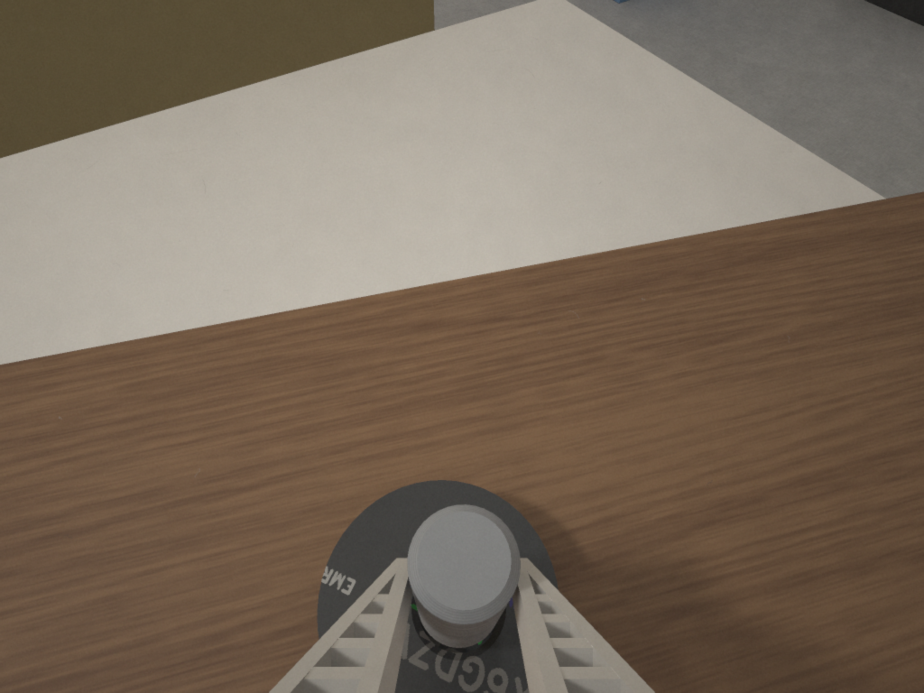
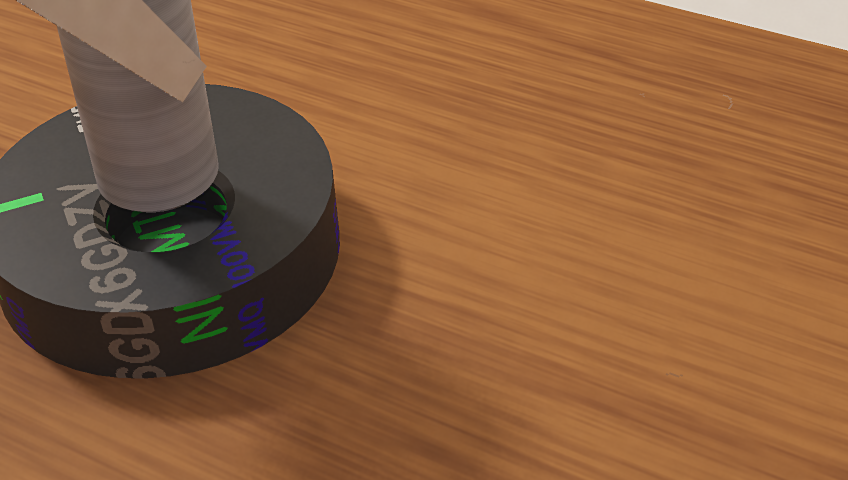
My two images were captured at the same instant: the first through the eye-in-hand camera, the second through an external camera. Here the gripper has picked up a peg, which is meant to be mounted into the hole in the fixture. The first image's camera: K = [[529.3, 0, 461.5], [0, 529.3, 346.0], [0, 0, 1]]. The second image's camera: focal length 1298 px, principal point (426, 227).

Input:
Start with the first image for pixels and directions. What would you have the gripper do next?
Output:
It's lined up and straight, so slide it straight in.
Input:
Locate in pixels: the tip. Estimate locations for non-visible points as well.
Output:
(459, 601)
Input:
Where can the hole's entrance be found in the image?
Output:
(458, 605)
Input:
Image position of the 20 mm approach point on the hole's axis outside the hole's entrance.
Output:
(459, 591)
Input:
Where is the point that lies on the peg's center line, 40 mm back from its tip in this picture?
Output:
(463, 567)
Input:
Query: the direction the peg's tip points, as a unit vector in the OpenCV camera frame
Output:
[-0.03, 0.57, 0.82]
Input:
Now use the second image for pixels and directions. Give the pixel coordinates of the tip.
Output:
(159, 179)
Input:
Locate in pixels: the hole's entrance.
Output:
(164, 204)
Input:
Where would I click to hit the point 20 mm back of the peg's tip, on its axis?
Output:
(140, 88)
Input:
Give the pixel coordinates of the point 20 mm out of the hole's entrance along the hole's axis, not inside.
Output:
(144, 115)
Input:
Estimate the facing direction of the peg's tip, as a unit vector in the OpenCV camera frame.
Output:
[0.02, 0.74, 0.67]
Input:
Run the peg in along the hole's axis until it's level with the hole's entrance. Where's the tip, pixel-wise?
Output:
(164, 204)
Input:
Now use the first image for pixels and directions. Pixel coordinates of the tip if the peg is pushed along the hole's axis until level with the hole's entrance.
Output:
(458, 604)
